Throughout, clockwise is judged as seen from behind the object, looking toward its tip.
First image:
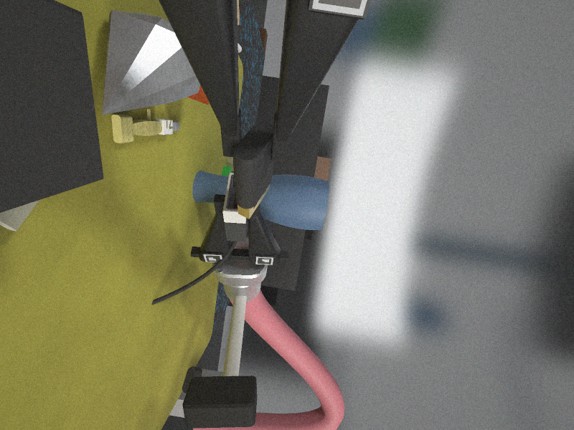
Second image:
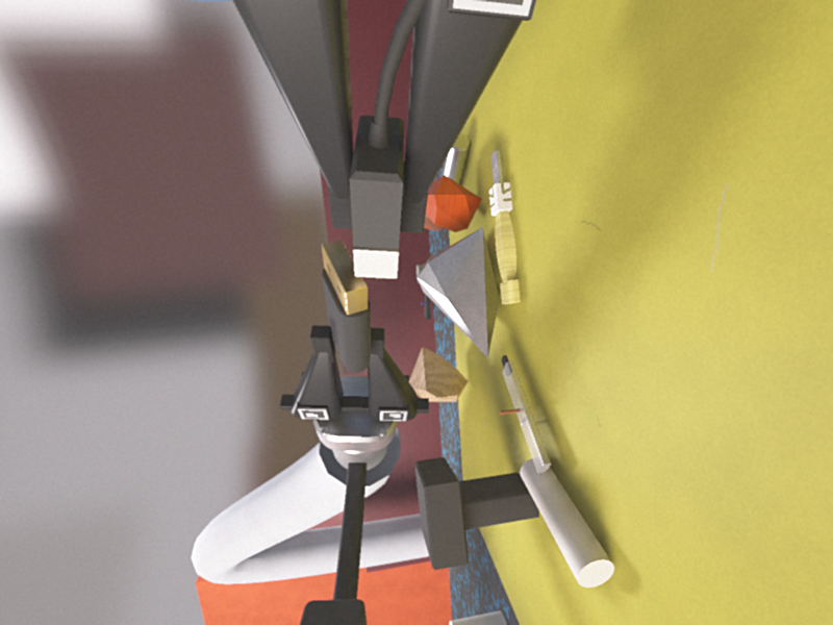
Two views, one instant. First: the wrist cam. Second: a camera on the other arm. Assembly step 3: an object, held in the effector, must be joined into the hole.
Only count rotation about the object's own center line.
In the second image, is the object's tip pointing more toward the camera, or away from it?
toward
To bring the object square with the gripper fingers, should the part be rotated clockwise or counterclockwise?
counterclockwise
